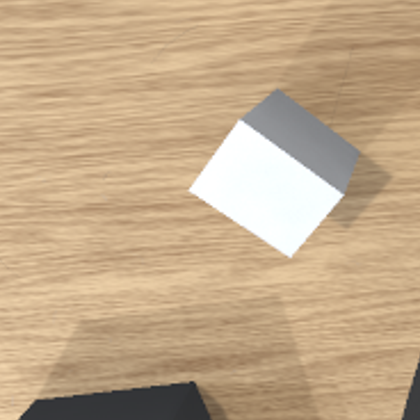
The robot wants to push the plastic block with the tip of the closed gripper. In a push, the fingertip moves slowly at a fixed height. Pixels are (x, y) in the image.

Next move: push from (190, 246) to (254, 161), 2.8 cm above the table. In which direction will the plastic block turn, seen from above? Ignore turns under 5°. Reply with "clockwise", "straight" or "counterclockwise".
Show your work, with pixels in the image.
In the image, it goes mostly up.
The center of mass is at (283, 168). Projected to the push's height, it's at (281, 172).
The push's line passes left of the center of mass.
Pushing up, left of the center of mass, turns it clockwise.
Answer: clockwise
